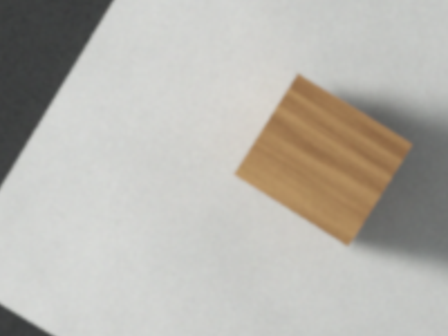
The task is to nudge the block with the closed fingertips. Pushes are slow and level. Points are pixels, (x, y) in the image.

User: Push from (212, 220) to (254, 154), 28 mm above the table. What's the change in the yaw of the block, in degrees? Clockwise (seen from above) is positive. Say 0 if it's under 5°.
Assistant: 14
